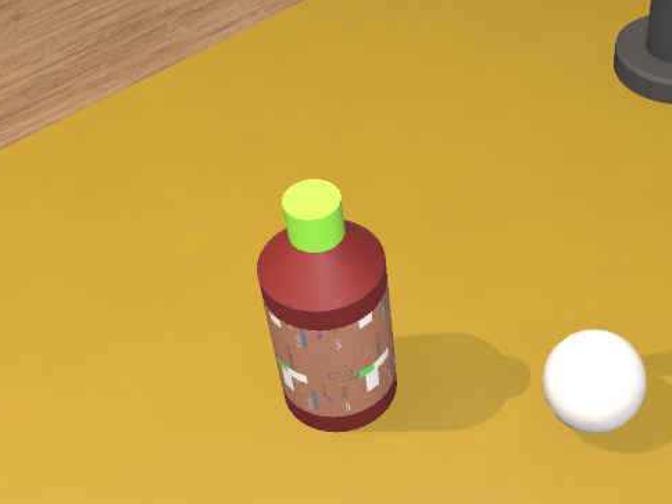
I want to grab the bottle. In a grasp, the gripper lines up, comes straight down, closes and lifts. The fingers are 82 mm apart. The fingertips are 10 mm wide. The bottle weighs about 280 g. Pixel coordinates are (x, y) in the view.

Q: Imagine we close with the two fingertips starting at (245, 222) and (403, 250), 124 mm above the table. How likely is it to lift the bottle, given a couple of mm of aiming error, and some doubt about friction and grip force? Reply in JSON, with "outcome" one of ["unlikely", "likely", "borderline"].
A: {"outcome": "likely"}
